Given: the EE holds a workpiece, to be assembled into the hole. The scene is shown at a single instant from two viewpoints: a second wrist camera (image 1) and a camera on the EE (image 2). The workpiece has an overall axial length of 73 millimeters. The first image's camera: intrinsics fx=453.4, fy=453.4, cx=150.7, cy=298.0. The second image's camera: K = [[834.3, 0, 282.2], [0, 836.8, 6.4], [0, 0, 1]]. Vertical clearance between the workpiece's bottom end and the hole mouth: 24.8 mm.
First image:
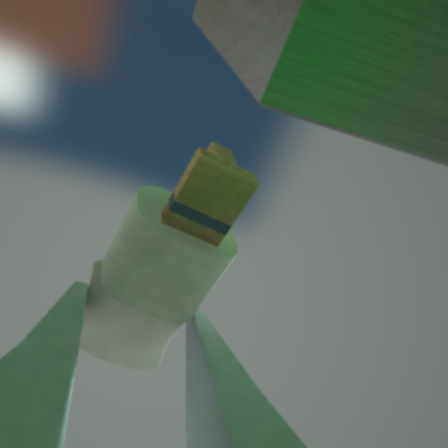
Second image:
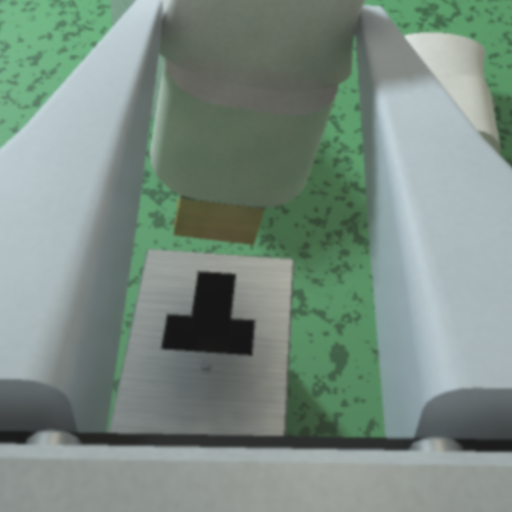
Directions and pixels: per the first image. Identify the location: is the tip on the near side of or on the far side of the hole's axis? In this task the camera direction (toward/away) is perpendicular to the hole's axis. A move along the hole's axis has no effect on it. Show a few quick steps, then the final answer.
The first image: tip at [226, 156], hole at [281, 60]
The second image: tip at [215, 208], hole at [212, 310]
Let g be the gap along the axis, d the offset away from the first image's camera, and s the offset to the right in the first image
s ≈ -2.9 mm
In the first image it looks 23.9 mm out along the axis: 0.99 g - 0.1 d = 23.9
In the second image it looks 20.3 mm out along the axis: 0.52 g + 0.84 d - 0.17 s = 20.3
Solving: g = 25.0 mm, d = 8.1 mm
=> Far side
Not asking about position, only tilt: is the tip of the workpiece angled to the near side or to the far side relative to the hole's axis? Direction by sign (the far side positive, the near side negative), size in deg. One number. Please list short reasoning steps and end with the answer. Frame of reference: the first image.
Tip at [226, 156]
50 mm back along its center line: [141, 297]
If it were straight, that would be at [165, 303]
The difference has a component of 5.4 px to the near side
At about 1.9 px/mm, that's 5.4 / 1.9 = 2.8 mm
Its rear end leans asin(2.8 / 50) = 3° that way, so its tip points to the far side
=> +3
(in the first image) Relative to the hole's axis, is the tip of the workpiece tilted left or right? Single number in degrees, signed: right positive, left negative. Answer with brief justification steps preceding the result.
Tip at [226, 156]
50 mm back along its center line: [141, 297]
If it were straight, that would be at [165, 303]
The difference has a component of 23.8 px left
At about 3.17 px/mm, that's 23.8 / 3.17 = 7.5 mm
Its rear end leans asin(7.5 / 50) = 9° that way, so its tip points right
=> +9
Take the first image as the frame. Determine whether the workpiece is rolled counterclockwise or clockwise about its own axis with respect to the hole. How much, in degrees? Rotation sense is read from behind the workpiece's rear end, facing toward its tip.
3° counterclockwise
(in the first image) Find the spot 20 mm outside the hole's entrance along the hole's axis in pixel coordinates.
[241, 151]
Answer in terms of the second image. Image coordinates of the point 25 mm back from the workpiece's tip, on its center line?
[235, 129]
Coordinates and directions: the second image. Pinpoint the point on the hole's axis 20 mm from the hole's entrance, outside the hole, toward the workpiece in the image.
[210, 257]
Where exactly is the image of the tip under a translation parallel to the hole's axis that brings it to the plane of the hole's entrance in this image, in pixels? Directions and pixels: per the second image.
[216, 276]
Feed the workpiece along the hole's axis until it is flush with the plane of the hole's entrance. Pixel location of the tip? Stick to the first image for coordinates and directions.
[270, 51]
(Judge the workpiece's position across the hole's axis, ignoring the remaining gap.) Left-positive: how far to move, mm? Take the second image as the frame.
1.2 mm
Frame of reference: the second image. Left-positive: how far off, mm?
-1.2 mm
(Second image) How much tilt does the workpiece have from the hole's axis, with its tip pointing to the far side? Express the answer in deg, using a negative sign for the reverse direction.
+1
